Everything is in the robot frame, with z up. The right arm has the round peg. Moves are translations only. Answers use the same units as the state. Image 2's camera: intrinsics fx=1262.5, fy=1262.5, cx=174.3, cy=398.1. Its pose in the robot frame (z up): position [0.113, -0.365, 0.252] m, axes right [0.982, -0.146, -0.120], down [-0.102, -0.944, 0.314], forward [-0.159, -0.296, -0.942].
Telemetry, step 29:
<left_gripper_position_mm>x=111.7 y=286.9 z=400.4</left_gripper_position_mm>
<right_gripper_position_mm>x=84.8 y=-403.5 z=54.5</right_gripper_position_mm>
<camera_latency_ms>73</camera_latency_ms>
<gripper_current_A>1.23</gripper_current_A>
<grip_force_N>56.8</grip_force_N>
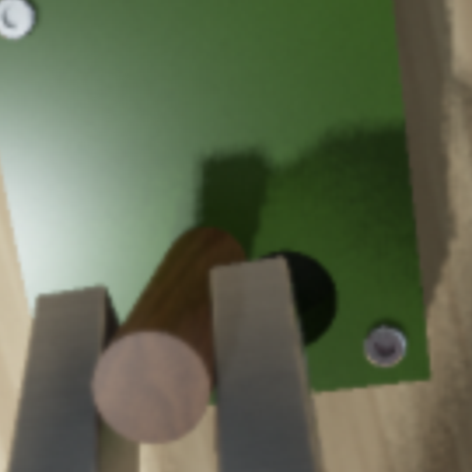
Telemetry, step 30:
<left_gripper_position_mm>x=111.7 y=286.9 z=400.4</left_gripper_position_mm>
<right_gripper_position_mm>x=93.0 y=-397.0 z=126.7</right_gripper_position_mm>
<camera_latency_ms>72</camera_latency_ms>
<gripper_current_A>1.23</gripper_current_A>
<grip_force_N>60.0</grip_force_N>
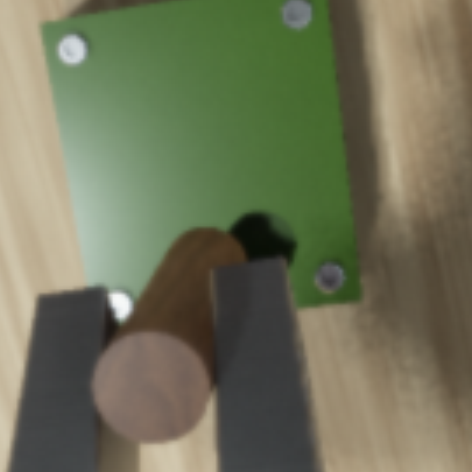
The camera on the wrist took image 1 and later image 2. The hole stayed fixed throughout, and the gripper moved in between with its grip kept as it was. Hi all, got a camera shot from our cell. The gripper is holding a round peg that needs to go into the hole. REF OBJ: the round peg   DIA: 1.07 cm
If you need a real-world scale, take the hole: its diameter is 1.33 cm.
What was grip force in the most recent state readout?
60.0 N
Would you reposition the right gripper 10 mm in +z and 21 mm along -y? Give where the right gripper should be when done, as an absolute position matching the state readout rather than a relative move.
x=93.0 y=-418.0 z=136.7
